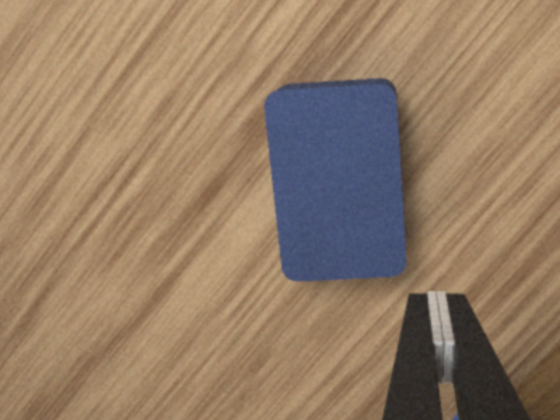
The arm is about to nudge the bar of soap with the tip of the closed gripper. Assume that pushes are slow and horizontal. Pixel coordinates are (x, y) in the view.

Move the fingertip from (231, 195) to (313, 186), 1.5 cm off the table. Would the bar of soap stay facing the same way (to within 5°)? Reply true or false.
true
